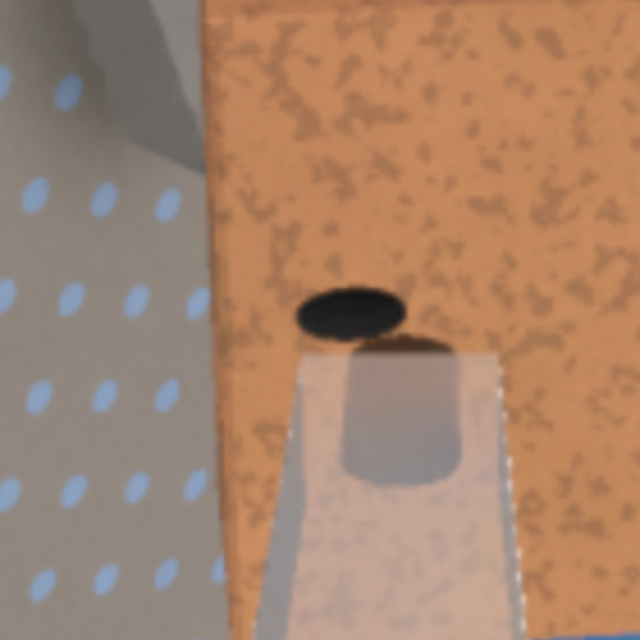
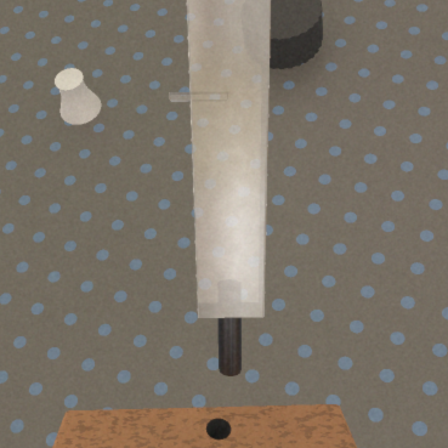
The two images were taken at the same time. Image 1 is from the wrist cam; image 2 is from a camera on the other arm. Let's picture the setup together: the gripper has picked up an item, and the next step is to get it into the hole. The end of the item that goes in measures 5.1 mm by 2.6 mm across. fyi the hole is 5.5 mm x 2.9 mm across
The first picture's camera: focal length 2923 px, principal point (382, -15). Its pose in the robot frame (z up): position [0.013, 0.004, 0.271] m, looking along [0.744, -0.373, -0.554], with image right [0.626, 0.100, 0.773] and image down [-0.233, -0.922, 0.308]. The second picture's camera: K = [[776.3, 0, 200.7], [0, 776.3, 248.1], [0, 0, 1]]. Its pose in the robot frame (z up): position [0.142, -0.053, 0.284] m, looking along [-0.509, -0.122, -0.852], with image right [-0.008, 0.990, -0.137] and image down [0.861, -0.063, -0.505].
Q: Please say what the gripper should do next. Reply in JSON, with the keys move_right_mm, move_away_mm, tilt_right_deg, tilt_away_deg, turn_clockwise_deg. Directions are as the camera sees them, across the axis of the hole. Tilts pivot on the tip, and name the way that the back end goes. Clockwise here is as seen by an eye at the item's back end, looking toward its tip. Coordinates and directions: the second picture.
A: {"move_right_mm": -1.4, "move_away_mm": 1.7, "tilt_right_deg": 0, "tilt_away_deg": -7, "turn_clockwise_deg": 0}
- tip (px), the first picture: (403, 359)
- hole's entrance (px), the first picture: (351, 314)
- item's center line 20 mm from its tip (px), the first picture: (396, 581)
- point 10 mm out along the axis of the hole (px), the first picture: (370, 408)
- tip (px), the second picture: (230, 370)
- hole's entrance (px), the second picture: (218, 428)
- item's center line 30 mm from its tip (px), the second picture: (227, 98)
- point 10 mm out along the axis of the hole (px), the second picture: (217, 348)
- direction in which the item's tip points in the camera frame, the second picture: [0.01, 0.99, 0.12]
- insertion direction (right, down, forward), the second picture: [0.02, 0.97, 0.23]
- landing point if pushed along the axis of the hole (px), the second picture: (231, 435)
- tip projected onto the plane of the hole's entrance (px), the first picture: (386, 286)
